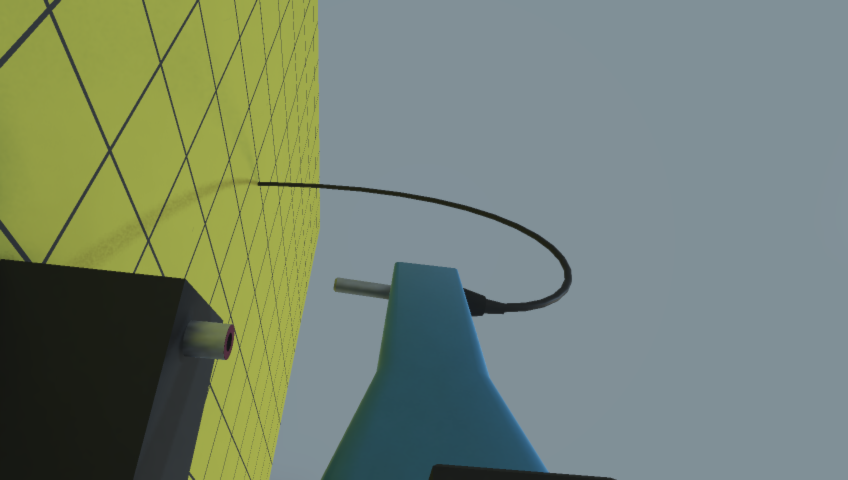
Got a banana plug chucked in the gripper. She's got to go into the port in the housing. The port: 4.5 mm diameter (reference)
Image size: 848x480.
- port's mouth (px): [229, 342]
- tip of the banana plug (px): [334, 284]
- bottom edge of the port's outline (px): [227, 351]
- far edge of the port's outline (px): [231, 341]
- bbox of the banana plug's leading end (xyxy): [333, 279, 335, 289]
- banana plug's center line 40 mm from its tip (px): [476, 304]
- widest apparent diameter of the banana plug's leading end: 10 px
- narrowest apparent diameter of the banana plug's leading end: 0 px
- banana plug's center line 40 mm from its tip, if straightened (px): [477, 300]
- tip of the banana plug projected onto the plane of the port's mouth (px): [253, 275]
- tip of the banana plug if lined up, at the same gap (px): [321, 351]
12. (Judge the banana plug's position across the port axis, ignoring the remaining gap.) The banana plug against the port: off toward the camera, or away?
away
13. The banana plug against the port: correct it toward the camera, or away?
toward the camera
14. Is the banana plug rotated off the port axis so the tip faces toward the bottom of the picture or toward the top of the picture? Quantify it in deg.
up, 1.9°
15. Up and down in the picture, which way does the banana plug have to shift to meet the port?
Down
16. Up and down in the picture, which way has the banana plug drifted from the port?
Up
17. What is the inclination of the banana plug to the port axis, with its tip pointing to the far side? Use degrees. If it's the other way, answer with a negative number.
-1.5
